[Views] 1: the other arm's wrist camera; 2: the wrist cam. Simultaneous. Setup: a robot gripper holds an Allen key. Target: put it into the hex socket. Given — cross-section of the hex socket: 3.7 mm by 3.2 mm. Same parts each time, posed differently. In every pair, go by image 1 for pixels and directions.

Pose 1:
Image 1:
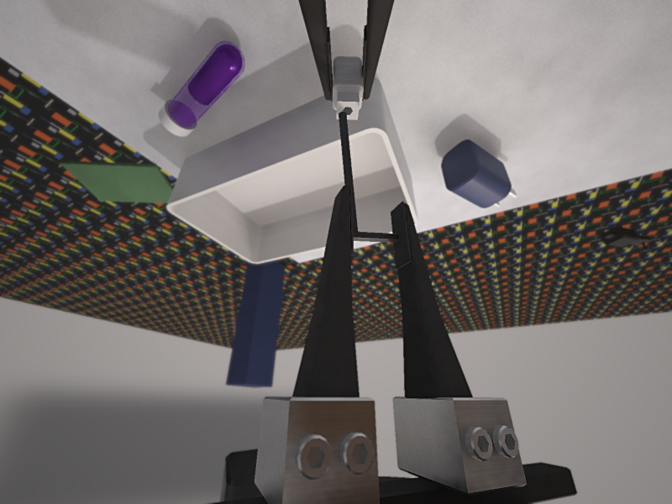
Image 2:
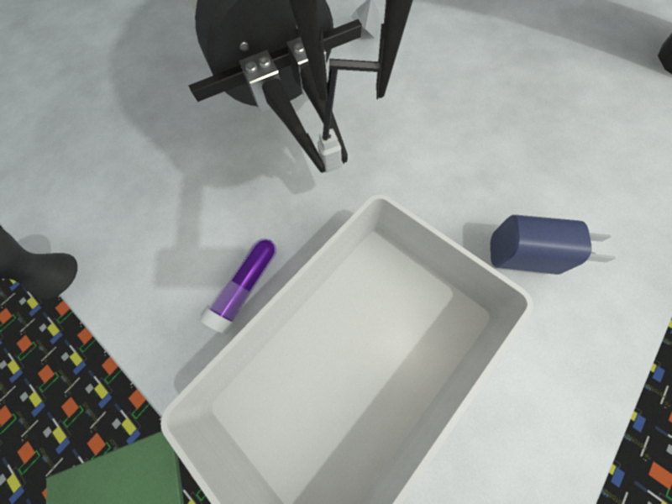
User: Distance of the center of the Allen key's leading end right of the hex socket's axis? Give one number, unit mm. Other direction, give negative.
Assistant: -2
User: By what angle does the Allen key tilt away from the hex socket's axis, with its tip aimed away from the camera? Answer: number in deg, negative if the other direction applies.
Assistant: -11.4
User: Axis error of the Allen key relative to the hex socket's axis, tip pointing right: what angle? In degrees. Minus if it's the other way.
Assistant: -4.2

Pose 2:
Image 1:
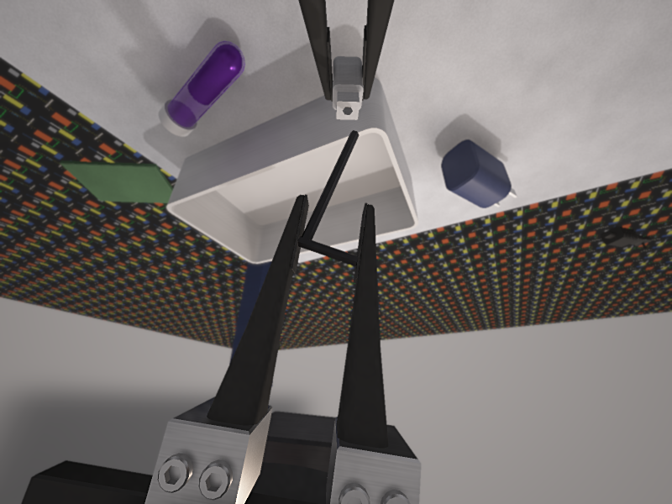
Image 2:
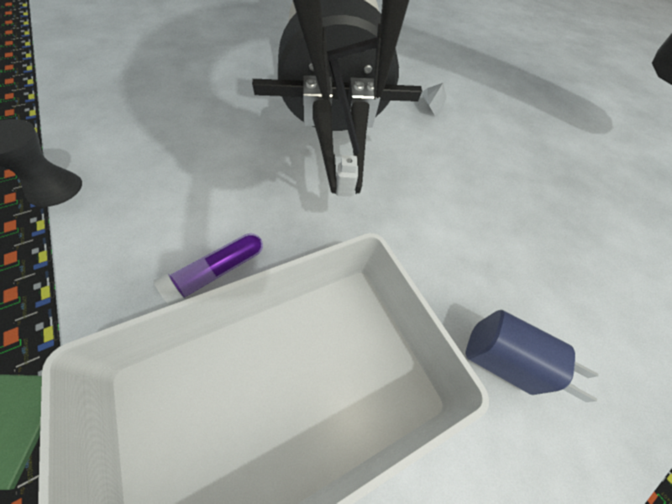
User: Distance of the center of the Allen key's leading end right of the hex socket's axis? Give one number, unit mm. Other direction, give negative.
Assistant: 2
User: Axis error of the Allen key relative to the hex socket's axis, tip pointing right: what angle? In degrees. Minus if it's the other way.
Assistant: 19.8

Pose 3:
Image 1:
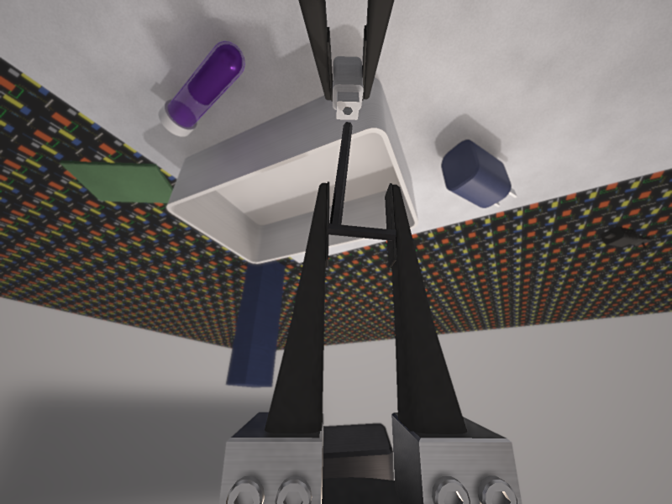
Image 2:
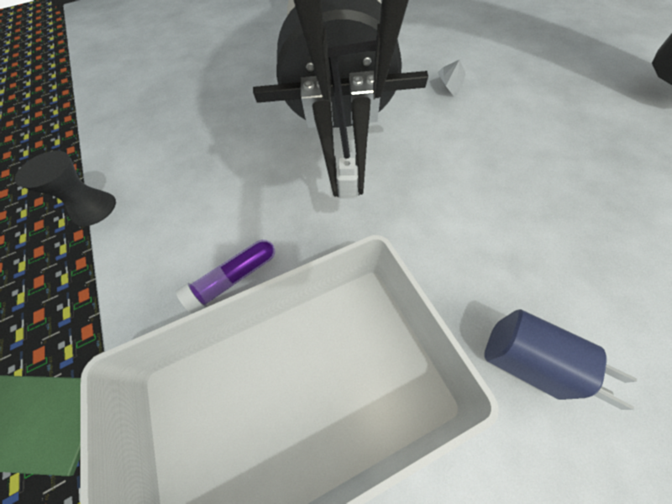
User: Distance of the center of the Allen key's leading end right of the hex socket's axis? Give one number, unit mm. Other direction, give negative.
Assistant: 0
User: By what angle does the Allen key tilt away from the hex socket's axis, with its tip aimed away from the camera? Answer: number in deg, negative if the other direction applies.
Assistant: 7.2
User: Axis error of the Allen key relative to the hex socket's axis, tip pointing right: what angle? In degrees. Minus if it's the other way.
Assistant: 5.0

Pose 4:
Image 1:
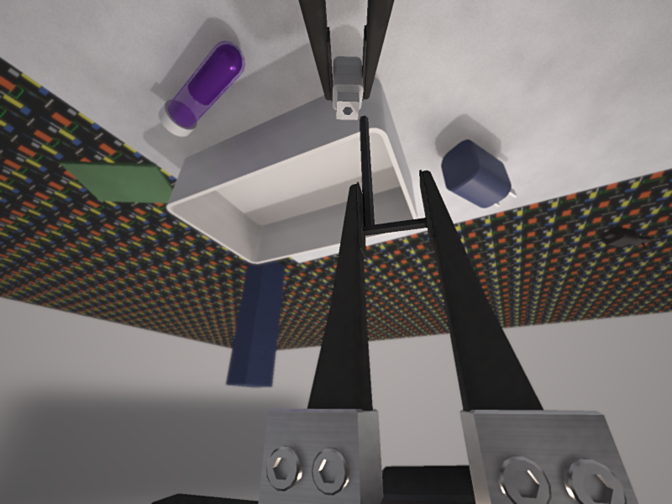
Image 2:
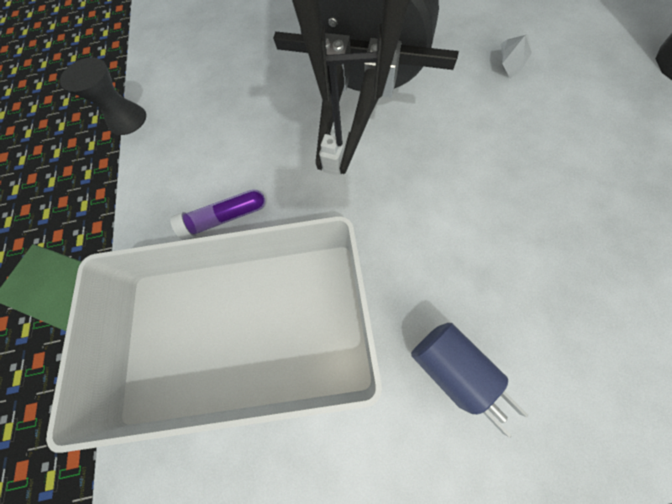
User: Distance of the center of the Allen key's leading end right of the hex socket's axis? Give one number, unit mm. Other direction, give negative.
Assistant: 6
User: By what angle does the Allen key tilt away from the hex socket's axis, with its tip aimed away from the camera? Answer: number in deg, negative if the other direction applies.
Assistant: 0.0
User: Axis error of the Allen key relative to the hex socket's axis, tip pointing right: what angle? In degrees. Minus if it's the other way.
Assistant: 0.0

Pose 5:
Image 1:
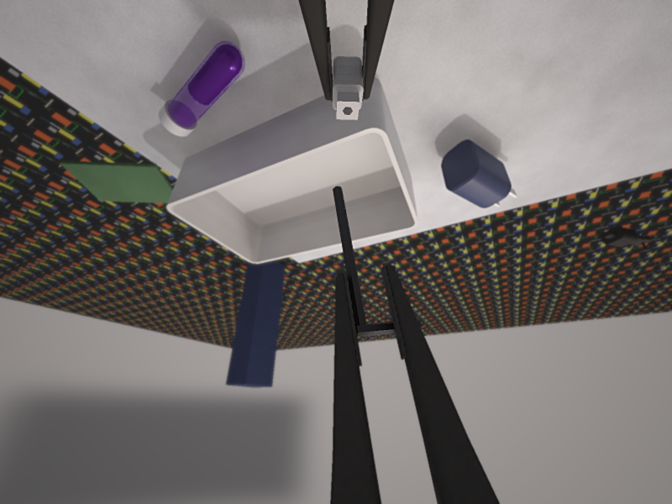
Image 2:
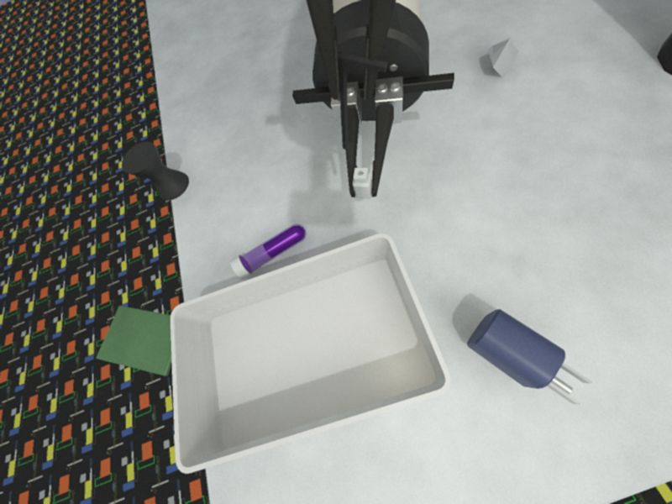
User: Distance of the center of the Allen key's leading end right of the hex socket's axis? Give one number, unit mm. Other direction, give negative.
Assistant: -4
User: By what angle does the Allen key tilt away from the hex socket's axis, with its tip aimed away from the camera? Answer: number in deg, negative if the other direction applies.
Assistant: 2.5
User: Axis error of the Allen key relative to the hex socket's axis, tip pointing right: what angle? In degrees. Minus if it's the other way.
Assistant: -8.1
